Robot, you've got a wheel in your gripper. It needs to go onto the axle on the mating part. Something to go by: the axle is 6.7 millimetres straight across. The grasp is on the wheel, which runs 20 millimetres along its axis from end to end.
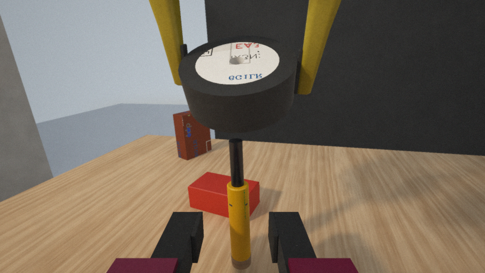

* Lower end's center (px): [240, 97]
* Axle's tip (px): [235, 140]
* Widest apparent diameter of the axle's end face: 14 px
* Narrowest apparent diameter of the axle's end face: 4 px
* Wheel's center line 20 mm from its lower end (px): [237, 61]
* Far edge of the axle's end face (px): [235, 138]
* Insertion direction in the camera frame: [0.04, 0.95, 0.31]
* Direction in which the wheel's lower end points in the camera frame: [0.08, 0.69, 0.72]
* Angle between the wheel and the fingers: 17°
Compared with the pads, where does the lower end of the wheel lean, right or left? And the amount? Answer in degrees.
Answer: Right, 1°
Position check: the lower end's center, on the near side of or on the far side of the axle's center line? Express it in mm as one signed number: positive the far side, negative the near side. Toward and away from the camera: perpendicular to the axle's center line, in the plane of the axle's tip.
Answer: 12
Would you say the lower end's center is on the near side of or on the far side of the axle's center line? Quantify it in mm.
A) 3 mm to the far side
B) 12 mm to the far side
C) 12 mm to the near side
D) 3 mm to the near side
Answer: B
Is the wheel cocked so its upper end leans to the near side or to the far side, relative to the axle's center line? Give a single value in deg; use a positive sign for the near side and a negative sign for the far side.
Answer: 28
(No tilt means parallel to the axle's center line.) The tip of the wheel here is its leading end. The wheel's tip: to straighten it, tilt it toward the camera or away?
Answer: Toward, by 28°.
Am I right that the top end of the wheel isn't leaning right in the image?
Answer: Yes
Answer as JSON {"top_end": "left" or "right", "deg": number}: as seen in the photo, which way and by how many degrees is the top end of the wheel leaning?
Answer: {"top_end": "left", "deg": 3}
